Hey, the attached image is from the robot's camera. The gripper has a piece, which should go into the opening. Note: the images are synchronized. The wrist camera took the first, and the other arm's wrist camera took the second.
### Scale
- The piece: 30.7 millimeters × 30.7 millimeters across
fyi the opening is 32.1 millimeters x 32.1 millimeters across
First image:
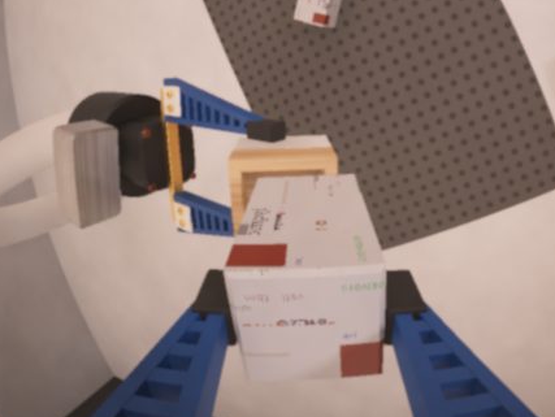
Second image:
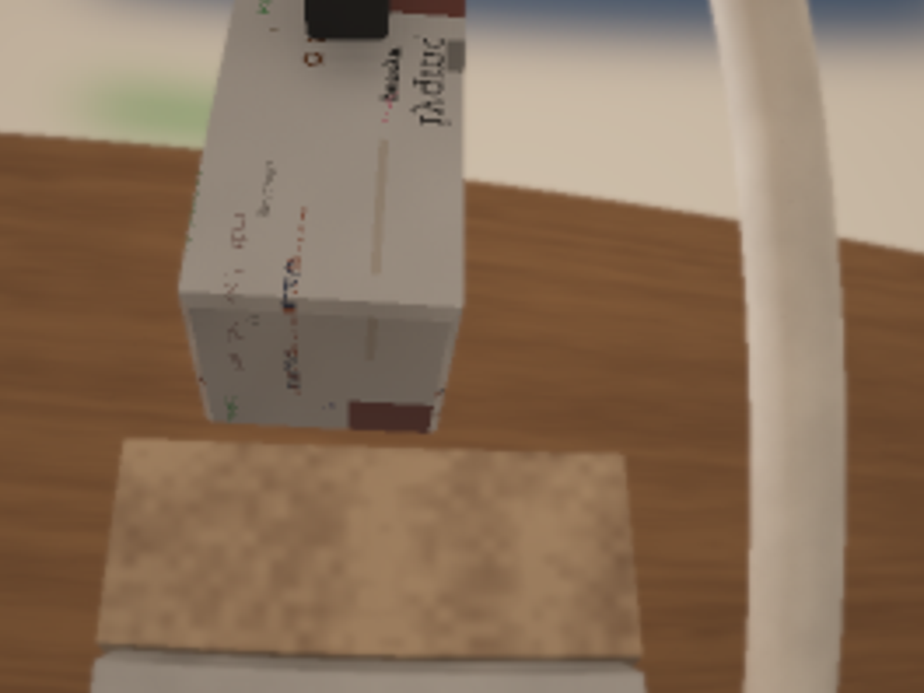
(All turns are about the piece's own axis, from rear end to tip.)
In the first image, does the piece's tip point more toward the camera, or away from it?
Away

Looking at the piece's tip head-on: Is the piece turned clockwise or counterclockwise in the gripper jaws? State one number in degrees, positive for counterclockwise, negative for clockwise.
-3
